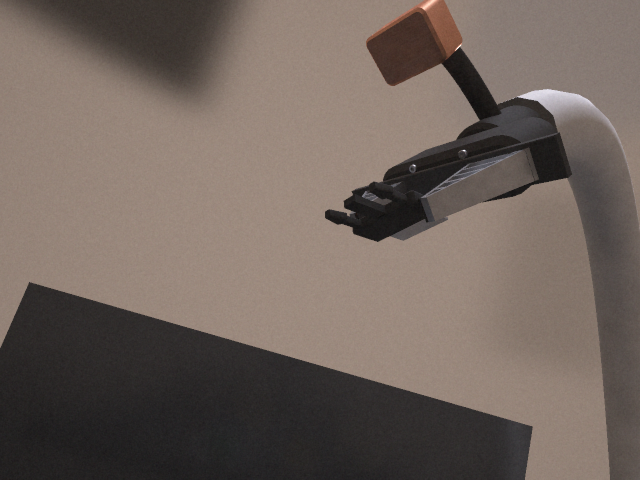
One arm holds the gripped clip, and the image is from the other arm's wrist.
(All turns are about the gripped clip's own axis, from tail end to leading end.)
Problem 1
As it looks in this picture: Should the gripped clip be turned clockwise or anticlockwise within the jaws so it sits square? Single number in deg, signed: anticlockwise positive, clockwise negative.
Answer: -15
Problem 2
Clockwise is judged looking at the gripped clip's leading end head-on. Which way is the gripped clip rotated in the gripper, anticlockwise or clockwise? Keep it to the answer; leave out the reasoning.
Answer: anticlockwise
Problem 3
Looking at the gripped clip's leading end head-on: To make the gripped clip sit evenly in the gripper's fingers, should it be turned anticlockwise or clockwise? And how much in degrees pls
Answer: clockwise, 15°
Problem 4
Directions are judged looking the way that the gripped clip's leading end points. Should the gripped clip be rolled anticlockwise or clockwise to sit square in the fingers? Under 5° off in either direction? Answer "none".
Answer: anticlockwise
